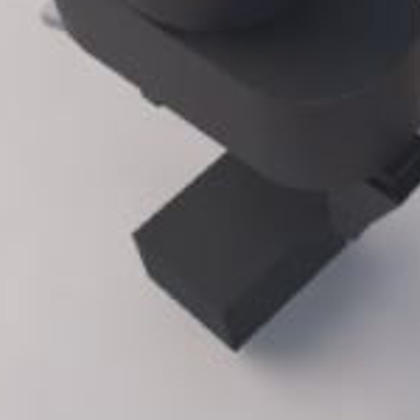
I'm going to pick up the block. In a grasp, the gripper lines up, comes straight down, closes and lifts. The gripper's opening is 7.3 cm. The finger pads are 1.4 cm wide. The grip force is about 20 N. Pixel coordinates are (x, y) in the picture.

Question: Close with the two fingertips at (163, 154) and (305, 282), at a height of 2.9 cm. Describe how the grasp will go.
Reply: It's held firmly, and lifts cleanly.
